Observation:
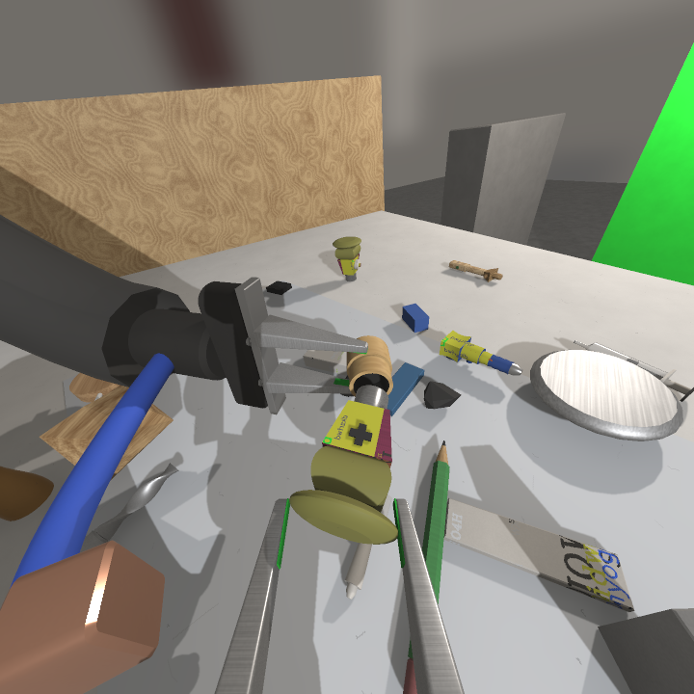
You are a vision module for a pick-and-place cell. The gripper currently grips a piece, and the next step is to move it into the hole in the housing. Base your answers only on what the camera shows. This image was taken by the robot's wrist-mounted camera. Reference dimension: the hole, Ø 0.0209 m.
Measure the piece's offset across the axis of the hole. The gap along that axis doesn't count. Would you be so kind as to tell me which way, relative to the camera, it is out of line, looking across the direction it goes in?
Away from the camera

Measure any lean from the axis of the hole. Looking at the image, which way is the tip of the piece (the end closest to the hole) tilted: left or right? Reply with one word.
right

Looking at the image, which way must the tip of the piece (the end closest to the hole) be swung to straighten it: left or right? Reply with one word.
left

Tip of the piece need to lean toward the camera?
No

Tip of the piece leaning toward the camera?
Yes
